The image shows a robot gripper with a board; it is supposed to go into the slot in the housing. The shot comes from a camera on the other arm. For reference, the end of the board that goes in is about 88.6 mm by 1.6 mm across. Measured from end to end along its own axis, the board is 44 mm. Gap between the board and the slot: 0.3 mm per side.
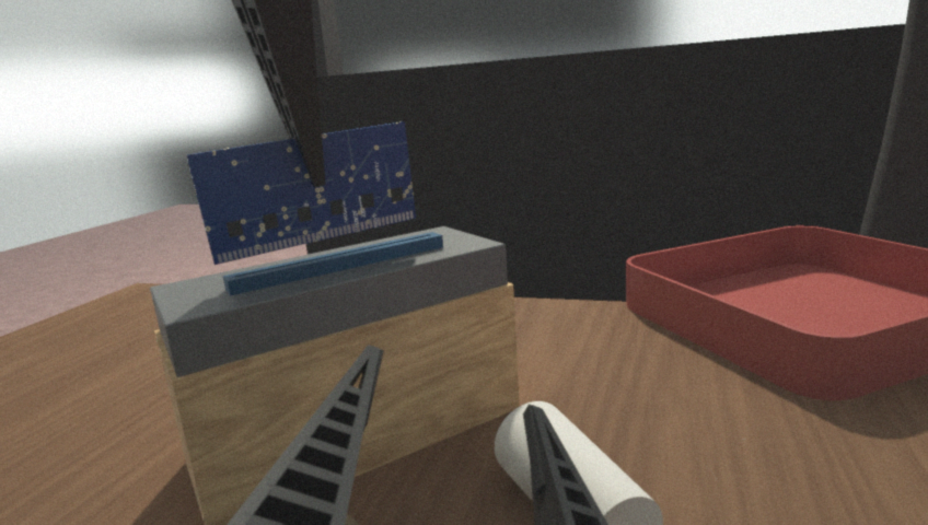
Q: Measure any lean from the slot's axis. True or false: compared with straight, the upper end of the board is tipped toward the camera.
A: True
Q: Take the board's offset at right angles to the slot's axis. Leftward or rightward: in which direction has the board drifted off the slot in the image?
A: Leftward
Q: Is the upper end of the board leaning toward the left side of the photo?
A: Yes
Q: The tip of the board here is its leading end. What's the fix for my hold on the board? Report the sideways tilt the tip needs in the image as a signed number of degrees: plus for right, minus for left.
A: -2°
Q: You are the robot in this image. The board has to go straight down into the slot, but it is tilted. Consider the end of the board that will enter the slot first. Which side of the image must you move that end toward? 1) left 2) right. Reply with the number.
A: 1
